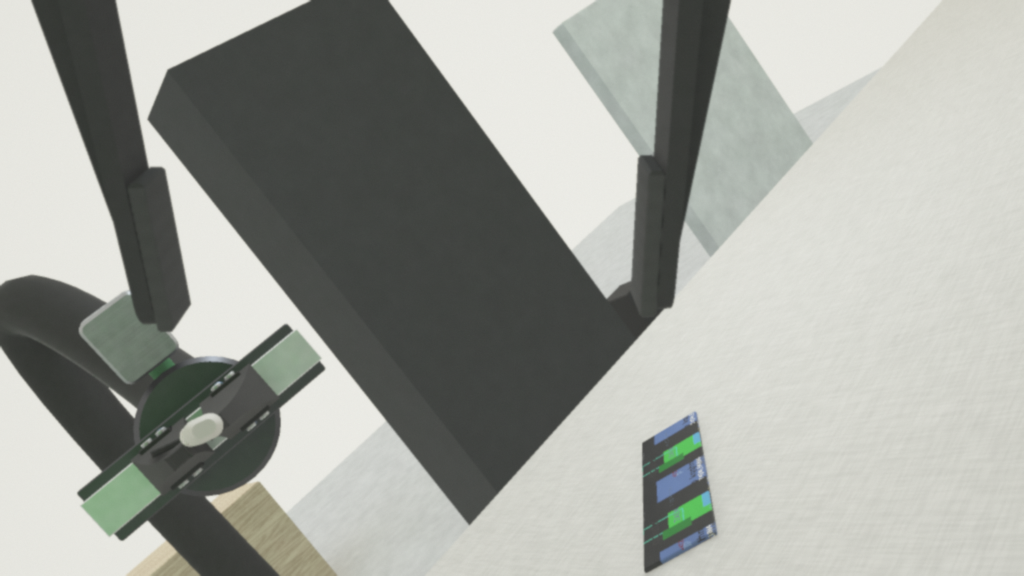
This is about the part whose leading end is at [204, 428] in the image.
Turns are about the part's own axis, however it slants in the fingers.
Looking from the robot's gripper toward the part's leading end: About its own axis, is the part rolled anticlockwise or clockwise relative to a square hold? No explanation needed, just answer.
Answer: Anticlockwise
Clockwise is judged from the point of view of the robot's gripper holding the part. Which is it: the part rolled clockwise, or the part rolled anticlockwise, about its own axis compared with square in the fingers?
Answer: Anticlockwise
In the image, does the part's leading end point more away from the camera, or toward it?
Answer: Toward
